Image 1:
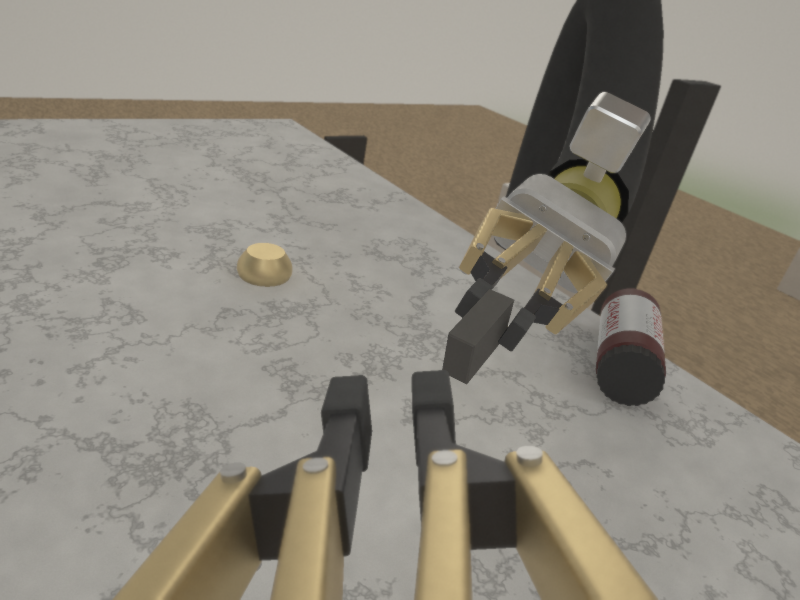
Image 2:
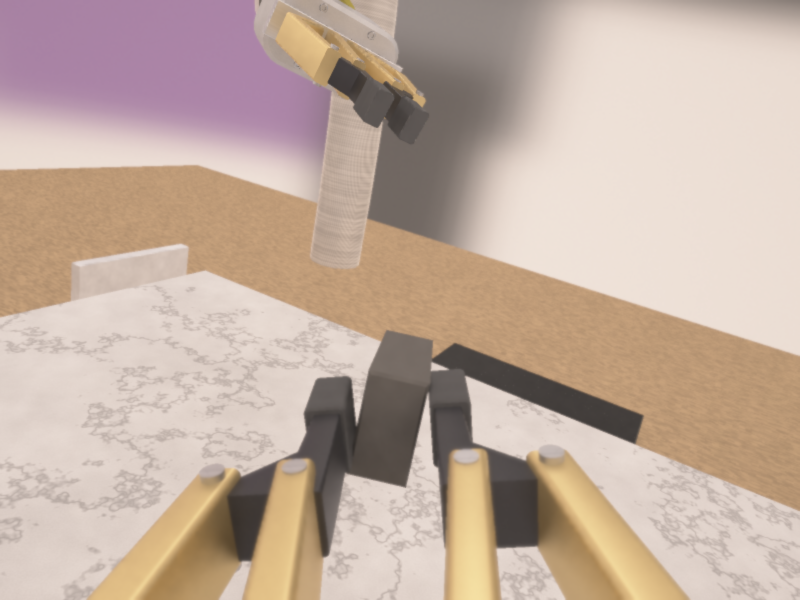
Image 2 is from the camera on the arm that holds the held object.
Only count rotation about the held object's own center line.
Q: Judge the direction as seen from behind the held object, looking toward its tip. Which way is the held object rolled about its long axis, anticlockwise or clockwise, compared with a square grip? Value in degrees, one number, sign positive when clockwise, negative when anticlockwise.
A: 16
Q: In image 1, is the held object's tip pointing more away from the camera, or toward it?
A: toward
